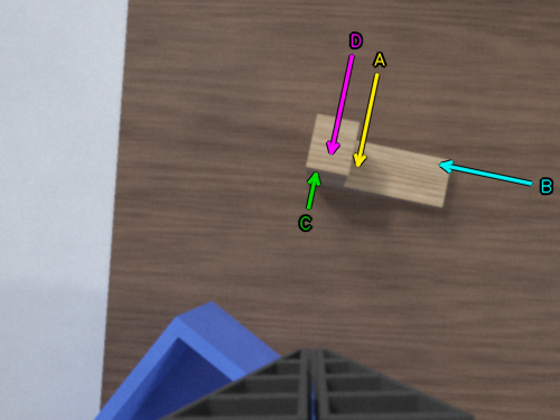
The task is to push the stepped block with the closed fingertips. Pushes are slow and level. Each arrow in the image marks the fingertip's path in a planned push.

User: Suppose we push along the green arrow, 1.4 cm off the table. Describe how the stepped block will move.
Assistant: It slides, and turns clockwise by about 10° (seen from above).
